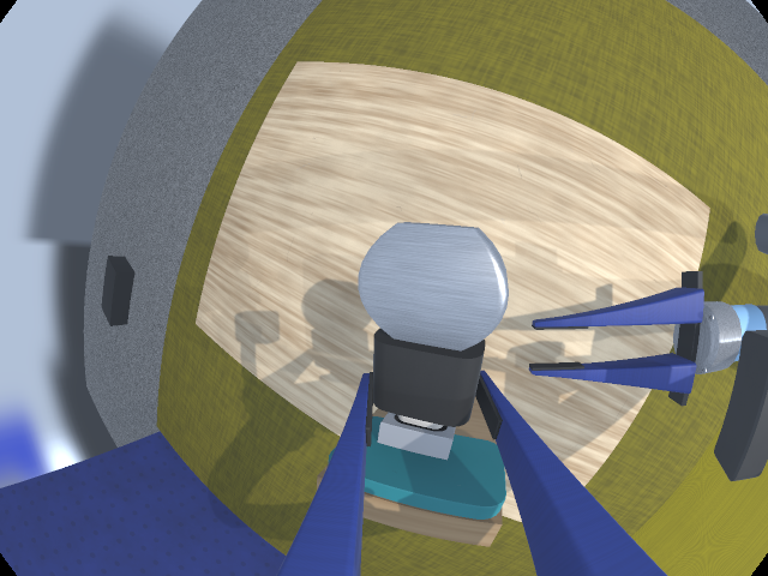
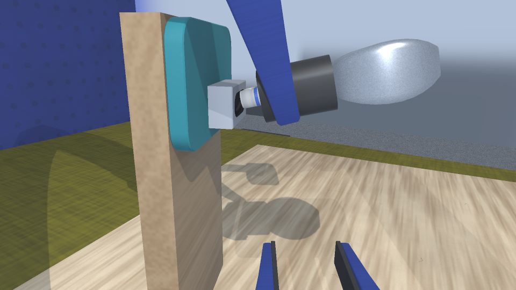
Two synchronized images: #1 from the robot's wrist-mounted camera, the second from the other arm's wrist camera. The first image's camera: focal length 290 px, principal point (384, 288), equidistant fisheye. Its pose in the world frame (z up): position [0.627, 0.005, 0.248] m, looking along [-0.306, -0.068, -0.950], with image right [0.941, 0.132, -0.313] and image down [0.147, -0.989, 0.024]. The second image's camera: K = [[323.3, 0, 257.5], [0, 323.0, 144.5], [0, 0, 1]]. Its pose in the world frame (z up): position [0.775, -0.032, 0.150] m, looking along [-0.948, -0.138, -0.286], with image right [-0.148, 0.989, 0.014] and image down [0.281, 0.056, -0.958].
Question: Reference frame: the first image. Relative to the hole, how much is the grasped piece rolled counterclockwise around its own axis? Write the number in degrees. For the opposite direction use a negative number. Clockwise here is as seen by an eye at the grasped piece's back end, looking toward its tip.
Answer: -2.9

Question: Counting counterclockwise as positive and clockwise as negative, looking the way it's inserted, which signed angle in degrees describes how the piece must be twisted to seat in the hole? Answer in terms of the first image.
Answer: 2.9°

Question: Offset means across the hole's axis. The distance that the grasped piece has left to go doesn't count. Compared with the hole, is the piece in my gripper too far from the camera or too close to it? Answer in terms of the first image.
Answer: It's too close to the camera.

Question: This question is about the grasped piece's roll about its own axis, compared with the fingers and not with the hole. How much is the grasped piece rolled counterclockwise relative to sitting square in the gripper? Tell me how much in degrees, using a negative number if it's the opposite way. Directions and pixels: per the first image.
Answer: -22.2

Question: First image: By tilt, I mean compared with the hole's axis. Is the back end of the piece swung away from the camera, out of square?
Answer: No

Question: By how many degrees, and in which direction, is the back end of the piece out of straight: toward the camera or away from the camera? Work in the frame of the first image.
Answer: 12.7°, toward the camera

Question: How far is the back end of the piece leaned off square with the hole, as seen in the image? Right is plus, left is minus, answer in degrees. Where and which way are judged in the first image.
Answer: -3.2°

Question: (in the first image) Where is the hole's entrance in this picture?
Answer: (420, 421)

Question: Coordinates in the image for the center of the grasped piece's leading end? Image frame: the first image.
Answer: (420, 419)

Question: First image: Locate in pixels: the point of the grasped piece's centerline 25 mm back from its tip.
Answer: (426, 376)

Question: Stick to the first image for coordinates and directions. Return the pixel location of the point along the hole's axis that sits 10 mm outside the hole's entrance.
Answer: (424, 403)

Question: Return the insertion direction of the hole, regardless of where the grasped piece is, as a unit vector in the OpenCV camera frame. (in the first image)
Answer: [-0.13, 0.99, 0.07]

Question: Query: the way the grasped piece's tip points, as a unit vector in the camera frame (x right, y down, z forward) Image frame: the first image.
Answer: [-0.03, 0.96, 0.27]

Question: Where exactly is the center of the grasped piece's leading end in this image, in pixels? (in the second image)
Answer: (244, 98)

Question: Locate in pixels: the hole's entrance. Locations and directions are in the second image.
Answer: (240, 102)

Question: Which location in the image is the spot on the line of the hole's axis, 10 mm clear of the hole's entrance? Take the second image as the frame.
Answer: (259, 103)

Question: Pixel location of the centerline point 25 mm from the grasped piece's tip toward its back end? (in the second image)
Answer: (293, 88)

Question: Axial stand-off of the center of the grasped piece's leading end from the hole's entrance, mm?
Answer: 2.3 mm

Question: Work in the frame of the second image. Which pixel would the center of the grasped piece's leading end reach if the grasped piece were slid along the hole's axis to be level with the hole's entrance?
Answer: (239, 98)

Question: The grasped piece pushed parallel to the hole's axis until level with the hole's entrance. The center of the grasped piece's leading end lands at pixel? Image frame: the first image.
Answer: (420, 424)
